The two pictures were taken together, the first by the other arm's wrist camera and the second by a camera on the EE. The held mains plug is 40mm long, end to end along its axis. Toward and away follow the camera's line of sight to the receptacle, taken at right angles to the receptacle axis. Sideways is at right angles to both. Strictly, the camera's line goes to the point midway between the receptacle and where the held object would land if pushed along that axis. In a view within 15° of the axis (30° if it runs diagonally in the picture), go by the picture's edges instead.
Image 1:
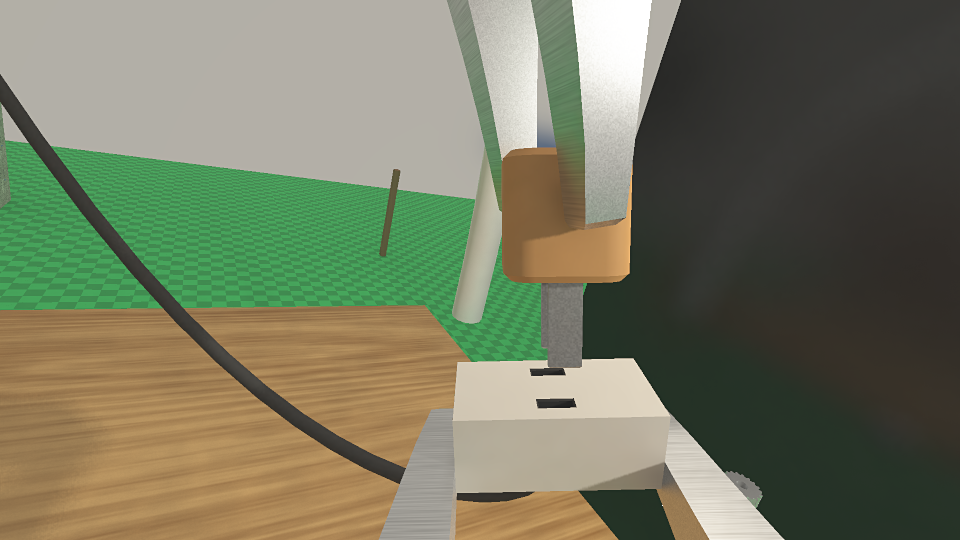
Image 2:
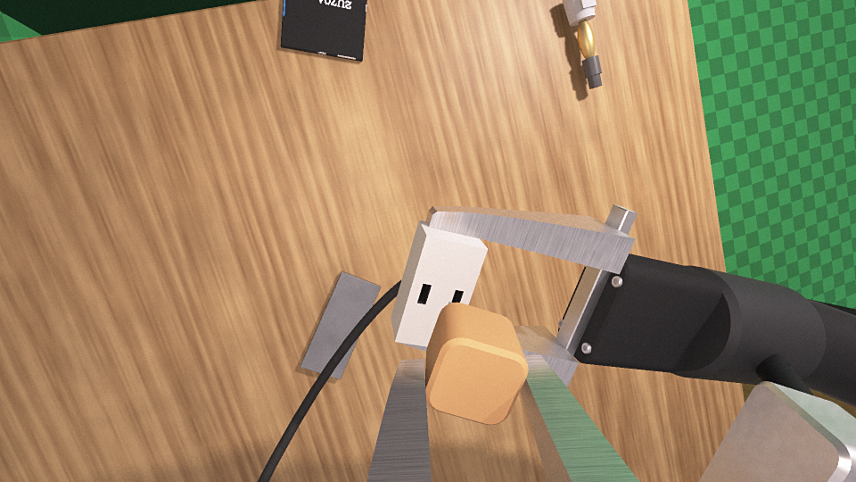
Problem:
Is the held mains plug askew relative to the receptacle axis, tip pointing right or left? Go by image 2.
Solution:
Right
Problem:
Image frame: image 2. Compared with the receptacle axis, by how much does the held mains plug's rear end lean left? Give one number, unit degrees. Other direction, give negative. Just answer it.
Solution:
8.3
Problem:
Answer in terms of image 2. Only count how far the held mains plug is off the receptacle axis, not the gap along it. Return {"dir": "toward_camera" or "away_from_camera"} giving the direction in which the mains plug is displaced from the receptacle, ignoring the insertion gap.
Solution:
{"dir": "away_from_camera"}
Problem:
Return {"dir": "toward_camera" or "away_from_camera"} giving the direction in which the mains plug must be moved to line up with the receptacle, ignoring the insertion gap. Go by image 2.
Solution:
{"dir": "toward_camera"}
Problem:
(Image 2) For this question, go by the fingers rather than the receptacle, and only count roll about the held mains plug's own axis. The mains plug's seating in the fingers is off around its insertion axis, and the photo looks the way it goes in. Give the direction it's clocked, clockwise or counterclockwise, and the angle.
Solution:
clockwise, 18.9°
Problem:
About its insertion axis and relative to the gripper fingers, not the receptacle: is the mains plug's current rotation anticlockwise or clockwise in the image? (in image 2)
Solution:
clockwise
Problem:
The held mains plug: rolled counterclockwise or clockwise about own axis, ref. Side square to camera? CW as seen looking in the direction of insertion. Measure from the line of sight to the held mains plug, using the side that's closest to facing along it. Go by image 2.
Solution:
Clockwise
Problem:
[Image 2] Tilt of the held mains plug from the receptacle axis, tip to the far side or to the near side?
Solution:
Far side
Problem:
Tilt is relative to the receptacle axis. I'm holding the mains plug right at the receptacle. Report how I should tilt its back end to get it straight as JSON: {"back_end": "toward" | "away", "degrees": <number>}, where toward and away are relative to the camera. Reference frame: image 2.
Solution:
{"back_end": "away", "degrees": 7.5}
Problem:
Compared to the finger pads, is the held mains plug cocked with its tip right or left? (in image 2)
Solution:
Right
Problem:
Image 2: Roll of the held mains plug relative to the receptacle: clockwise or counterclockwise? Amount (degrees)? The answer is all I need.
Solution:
Clockwise, 1.9°
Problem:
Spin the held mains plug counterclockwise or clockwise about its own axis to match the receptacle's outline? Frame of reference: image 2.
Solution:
Counterclockwise
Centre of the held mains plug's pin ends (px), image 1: (559, 356)
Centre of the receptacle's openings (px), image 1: (551, 386)
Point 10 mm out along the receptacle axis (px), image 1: (552, 346)
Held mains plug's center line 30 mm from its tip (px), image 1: (561, 207)
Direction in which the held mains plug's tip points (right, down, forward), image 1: [0.01, 0.99, 0.13]
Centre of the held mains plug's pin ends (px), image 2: (465, 314)
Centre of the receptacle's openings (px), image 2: (440, 297)
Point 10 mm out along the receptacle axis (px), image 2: (446, 310)
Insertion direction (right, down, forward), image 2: [-0.17, -0.34, 0.93]
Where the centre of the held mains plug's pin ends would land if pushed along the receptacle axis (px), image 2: (457, 299)
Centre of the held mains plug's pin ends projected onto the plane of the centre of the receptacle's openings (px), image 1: (558, 404)
